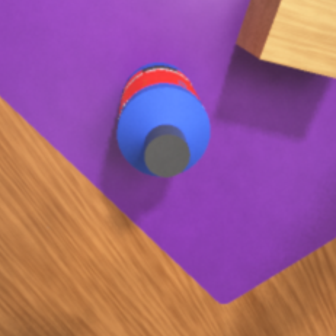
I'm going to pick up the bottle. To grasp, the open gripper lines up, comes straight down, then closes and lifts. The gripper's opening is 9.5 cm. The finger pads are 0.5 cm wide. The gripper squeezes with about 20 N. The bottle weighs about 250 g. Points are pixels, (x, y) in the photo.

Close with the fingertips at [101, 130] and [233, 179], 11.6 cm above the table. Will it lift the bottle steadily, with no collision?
Yes
